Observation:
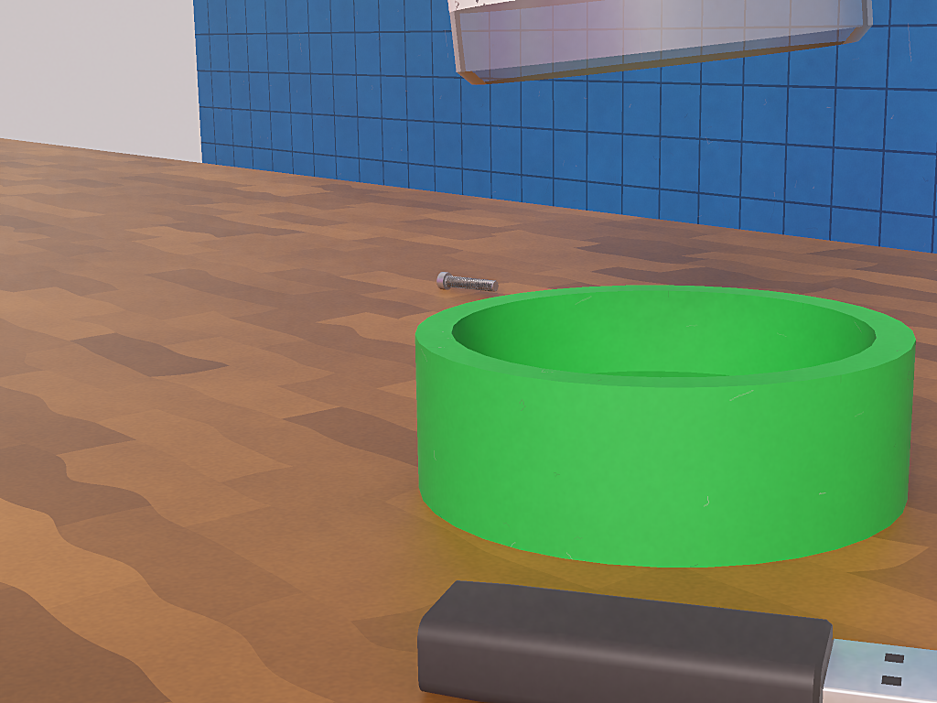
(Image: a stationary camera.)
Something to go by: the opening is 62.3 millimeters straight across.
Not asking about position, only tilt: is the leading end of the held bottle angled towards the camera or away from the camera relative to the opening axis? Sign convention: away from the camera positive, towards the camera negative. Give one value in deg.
0
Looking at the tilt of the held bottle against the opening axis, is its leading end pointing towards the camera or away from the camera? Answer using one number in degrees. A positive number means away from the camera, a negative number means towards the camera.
0
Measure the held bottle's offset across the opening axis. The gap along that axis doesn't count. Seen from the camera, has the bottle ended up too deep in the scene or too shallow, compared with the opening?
Too shallow
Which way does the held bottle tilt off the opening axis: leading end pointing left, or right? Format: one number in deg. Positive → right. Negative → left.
6
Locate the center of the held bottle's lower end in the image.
[661, 62]
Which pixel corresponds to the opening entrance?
[659, 327]
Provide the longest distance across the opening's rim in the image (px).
422 px
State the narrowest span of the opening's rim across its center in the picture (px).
87 px
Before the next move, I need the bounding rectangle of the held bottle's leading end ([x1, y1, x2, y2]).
[473, 40, 857, 84]
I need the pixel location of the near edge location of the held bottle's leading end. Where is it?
[661, 67]
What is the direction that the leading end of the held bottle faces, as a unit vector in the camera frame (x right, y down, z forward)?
[0.11, 0.97, 0.20]
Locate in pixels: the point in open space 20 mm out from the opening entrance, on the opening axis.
[661, 193]
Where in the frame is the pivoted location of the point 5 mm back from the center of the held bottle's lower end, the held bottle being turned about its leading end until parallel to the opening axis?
[661, 26]
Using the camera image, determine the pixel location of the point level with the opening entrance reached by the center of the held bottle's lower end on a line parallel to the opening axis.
[658, 330]
